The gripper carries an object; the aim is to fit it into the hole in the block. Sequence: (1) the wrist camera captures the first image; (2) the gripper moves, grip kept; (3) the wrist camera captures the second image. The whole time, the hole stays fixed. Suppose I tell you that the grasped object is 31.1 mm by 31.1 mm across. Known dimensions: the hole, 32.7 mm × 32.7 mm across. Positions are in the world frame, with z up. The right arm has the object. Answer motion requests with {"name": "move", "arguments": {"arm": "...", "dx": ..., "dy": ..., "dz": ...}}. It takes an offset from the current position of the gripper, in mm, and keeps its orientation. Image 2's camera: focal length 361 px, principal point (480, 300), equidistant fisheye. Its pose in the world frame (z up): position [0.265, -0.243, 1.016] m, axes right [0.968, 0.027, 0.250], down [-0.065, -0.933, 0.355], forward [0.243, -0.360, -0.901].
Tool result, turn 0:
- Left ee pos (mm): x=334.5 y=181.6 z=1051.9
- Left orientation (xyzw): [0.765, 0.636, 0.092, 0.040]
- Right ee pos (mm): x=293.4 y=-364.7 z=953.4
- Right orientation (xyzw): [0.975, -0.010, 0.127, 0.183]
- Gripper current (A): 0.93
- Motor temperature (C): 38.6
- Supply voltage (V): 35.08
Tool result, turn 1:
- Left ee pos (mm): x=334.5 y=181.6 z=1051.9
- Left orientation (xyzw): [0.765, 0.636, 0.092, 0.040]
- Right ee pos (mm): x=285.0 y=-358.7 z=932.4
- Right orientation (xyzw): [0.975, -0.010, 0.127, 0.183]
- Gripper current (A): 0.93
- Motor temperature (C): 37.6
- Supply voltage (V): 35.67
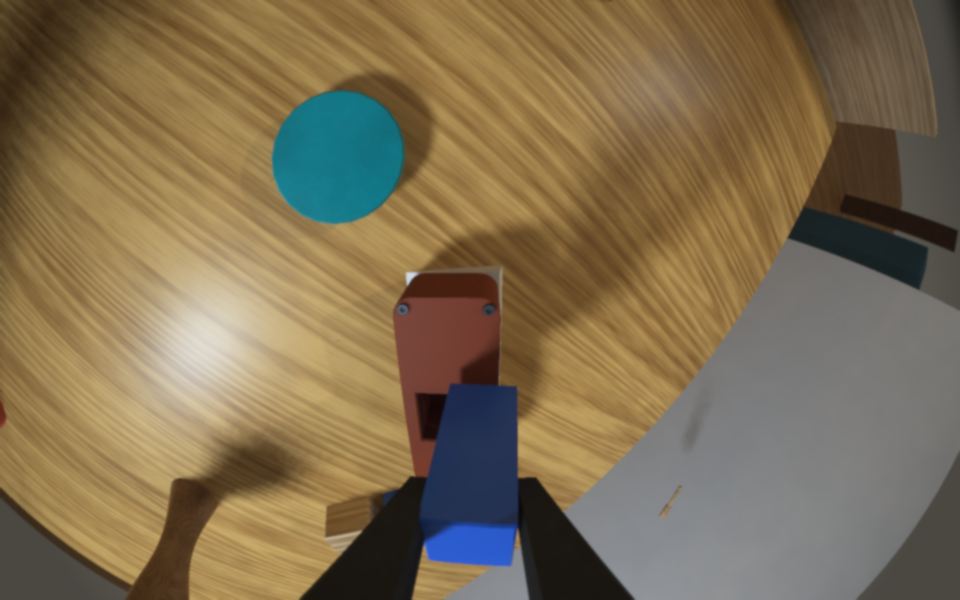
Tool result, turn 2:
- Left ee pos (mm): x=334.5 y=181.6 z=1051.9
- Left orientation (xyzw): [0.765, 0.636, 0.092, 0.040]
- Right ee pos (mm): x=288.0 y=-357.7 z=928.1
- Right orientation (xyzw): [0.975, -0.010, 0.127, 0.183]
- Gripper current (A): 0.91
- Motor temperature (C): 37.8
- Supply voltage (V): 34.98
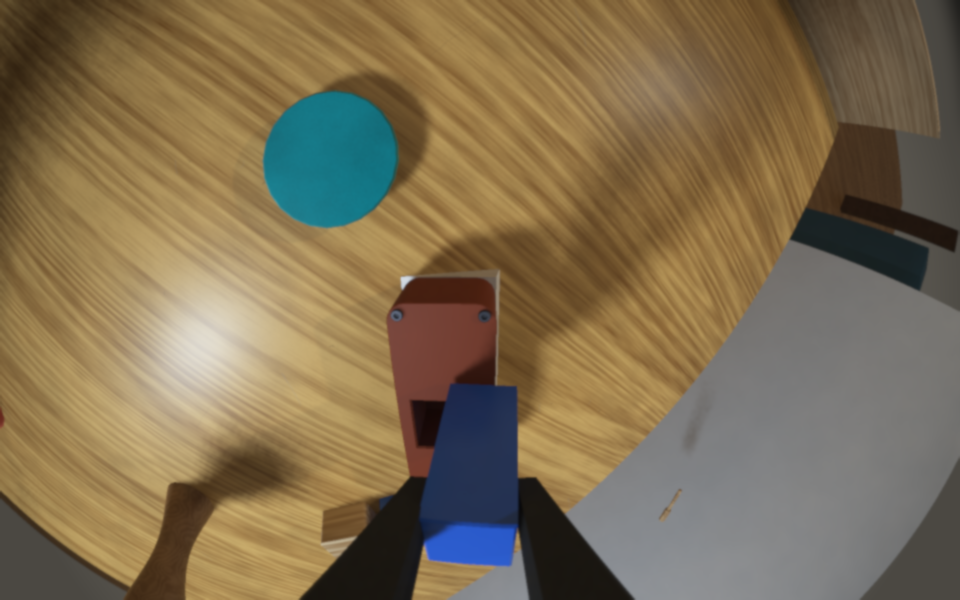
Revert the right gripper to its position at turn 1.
{"name": "move", "arguments": {"arm": "right", "dx": -3.0, "dy": -1.0, "dz": 4.3}}
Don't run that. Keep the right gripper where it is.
{"name": "move", "arguments": {"arm": "right", "dx": 0.0, "dy": 0.0, "dz": 0.0}}
